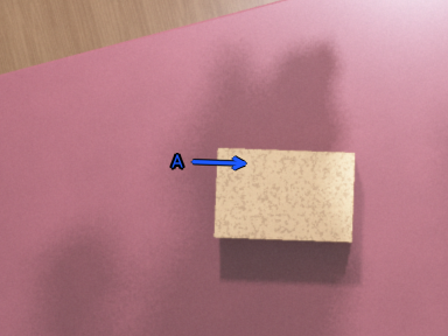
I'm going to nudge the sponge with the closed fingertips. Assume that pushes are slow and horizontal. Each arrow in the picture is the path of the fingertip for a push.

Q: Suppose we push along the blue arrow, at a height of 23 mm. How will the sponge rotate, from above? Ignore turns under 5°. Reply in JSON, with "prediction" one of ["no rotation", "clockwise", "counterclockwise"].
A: {"prediction": "clockwise"}
